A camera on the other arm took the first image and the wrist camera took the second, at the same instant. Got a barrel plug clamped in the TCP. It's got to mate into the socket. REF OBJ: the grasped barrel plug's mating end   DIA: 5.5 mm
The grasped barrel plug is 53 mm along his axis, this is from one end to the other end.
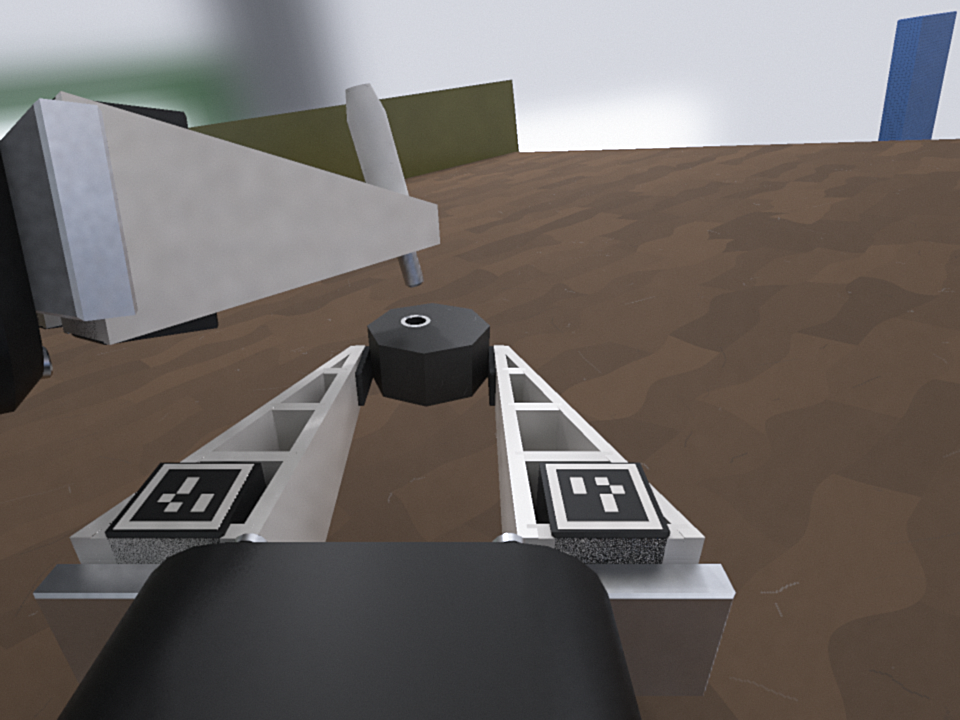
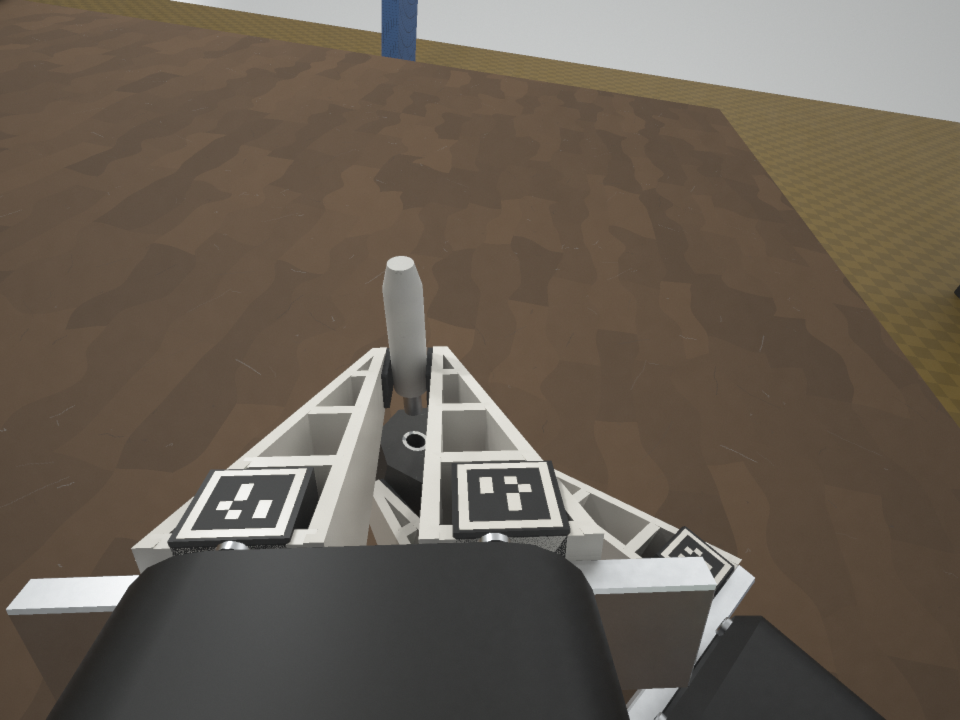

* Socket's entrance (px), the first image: x=415, y=321
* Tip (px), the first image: x=415, y=285
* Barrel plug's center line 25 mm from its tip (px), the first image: x=390, y=197
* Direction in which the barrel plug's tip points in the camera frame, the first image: [0.24, 0.90, 0.38]
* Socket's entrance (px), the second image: x=415, y=440
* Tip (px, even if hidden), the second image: x=413, y=411
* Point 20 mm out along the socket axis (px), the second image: x=427, y=392
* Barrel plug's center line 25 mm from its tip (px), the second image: x=408, y=349
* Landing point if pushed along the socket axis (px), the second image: x=408, y=433
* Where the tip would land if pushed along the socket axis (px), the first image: x=416, y=315
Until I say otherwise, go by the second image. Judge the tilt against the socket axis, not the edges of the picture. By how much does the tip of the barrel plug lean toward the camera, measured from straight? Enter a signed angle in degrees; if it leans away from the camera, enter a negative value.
-7°
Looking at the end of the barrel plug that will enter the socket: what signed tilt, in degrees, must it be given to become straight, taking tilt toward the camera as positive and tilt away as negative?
7°
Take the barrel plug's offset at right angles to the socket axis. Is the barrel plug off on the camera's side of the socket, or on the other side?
the other side
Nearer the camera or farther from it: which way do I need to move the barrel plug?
Nearer the camera.
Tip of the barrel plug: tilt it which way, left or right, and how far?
12° to the left
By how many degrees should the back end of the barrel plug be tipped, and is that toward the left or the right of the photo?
12°, toward the right.
